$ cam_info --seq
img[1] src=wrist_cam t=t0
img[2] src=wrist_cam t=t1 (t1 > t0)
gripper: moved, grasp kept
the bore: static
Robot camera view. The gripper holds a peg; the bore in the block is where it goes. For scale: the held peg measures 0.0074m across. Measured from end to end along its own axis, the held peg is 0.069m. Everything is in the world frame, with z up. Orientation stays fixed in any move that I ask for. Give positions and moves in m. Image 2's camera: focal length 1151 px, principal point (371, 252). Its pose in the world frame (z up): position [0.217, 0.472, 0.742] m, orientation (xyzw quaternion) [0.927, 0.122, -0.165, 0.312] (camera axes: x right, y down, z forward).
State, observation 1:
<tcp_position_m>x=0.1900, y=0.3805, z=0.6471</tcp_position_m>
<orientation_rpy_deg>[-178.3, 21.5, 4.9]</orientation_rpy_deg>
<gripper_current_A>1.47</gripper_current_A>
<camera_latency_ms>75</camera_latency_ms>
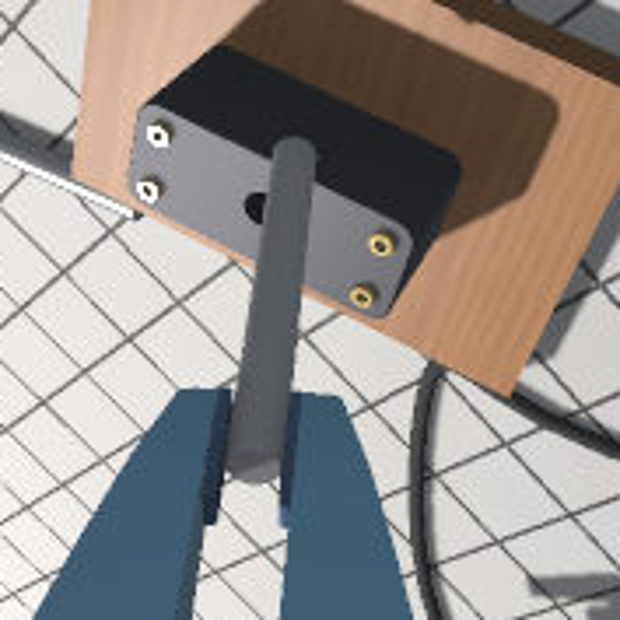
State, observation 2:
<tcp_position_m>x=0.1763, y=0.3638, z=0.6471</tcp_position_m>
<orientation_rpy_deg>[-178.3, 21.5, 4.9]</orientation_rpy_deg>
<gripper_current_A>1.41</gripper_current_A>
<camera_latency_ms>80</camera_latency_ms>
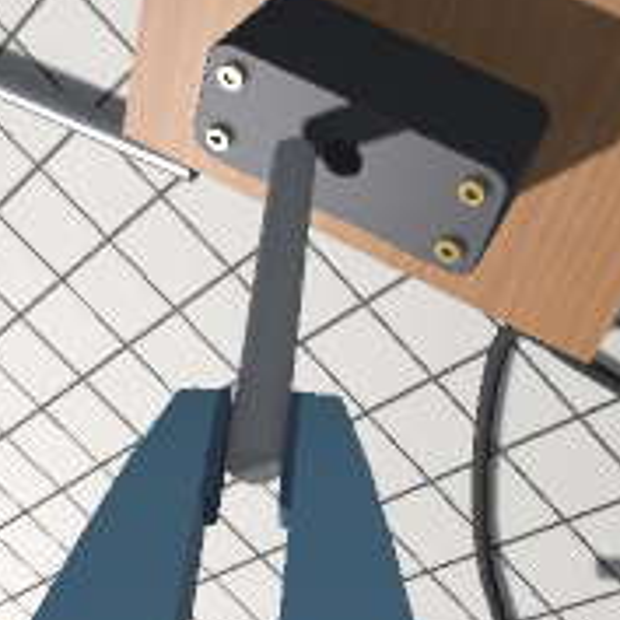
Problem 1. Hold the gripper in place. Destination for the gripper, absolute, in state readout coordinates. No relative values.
x=0.1763, y=0.3638, z=0.6471
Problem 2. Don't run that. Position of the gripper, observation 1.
x=0.1900, y=0.3805, z=0.6471
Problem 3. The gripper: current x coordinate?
0.1763
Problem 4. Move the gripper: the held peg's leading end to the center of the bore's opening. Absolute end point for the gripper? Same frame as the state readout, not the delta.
x=0.1836, y=0.3640, z=0.6440
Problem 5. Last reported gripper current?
1.41 A
